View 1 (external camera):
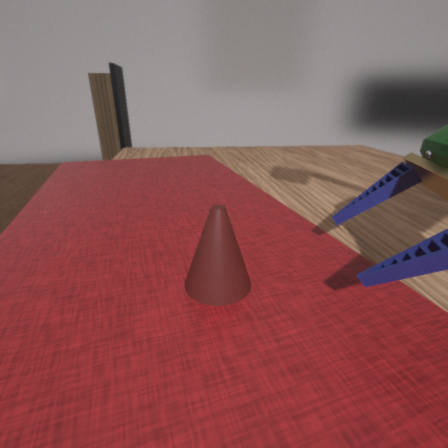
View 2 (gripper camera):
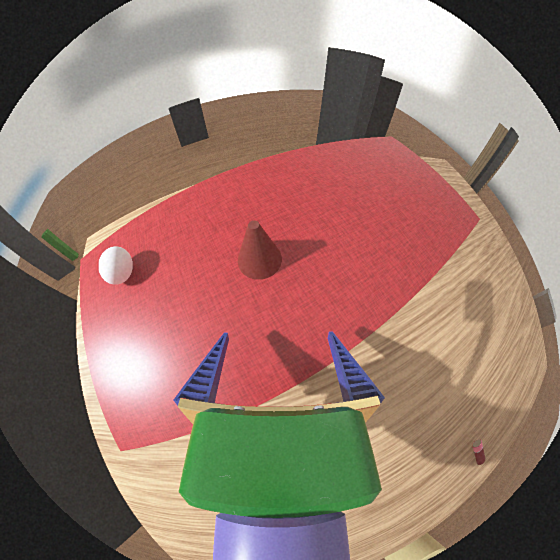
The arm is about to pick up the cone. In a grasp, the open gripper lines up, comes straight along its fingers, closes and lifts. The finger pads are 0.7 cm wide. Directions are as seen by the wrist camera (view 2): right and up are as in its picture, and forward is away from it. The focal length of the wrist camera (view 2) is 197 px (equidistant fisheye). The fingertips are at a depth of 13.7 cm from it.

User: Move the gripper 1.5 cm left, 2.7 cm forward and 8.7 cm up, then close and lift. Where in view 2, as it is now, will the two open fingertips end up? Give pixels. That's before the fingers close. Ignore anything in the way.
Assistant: (220, 227) and (303, 225)

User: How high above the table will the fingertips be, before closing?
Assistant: 3.6 cm

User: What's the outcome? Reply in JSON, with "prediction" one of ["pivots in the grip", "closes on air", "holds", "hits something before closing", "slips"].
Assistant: {"prediction": "holds"}
